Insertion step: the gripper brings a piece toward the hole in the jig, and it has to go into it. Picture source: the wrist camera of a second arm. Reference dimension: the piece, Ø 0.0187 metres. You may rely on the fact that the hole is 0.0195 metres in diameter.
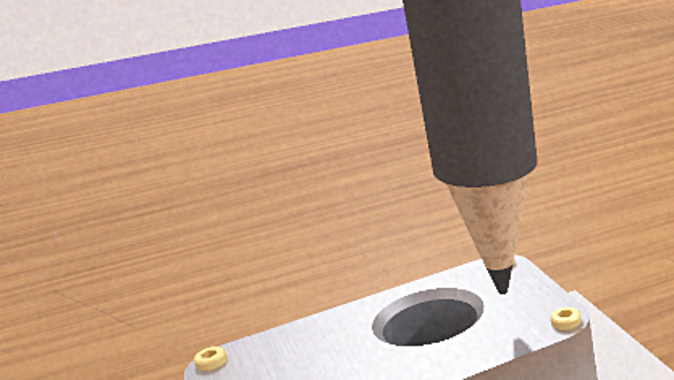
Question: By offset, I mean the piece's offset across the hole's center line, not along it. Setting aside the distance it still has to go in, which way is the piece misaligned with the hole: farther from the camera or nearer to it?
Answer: Nearer
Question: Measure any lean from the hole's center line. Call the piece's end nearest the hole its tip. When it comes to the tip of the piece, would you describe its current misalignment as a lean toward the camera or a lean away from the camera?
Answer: Away
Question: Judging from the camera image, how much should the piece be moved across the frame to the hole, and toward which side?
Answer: 15.4 mm toward the left
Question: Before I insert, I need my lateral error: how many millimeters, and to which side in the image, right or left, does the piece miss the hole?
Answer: 15.4 mm, right
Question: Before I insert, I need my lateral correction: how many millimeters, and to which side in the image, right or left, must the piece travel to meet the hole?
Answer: 15.4 mm, left
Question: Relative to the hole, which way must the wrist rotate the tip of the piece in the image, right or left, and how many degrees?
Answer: Right, 2 degrees
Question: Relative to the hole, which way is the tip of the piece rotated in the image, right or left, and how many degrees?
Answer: Left, 2 degrees
